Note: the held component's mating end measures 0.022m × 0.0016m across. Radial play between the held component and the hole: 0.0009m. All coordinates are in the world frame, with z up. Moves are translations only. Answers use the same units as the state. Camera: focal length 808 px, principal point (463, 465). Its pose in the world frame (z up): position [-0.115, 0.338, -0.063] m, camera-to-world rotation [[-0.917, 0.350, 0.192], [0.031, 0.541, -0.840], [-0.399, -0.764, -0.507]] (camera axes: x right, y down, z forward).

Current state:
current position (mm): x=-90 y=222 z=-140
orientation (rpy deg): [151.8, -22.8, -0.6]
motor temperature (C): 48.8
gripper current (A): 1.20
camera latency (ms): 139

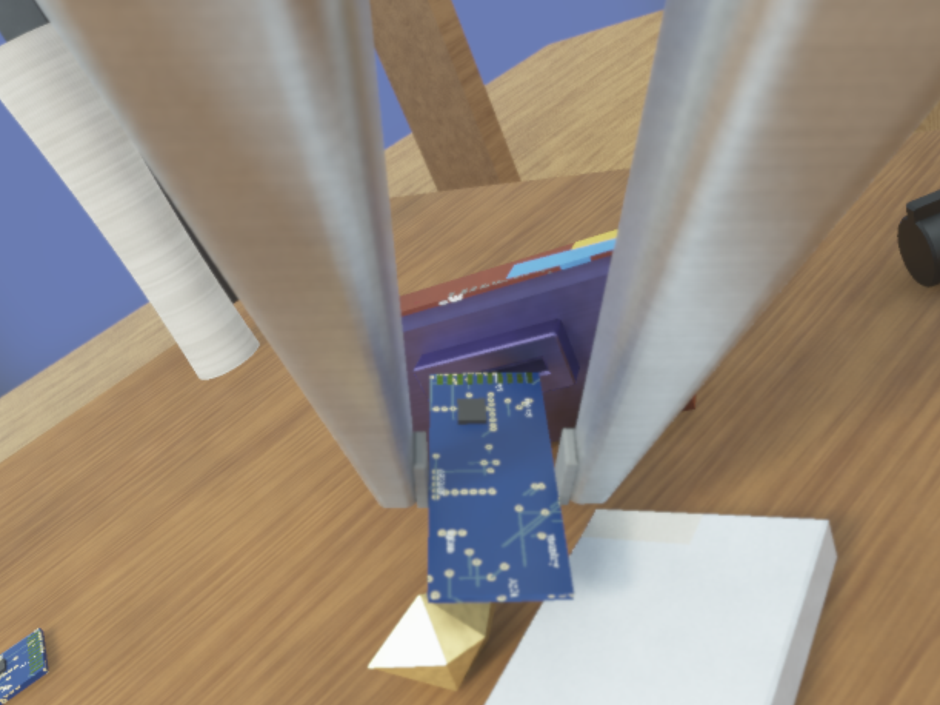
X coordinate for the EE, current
-90
